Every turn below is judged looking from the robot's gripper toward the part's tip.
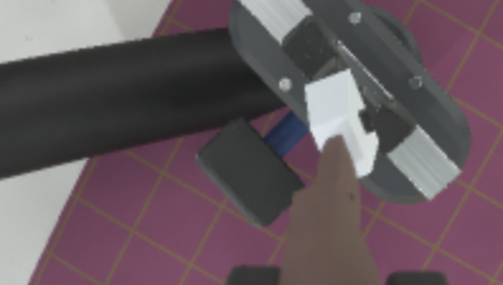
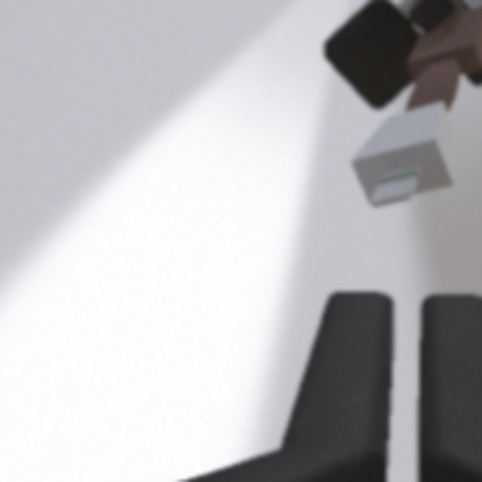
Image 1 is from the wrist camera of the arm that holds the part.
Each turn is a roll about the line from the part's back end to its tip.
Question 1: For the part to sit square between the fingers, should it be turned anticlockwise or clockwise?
clockwise
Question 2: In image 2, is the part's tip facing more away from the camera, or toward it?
toward
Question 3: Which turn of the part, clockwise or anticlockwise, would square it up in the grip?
clockwise
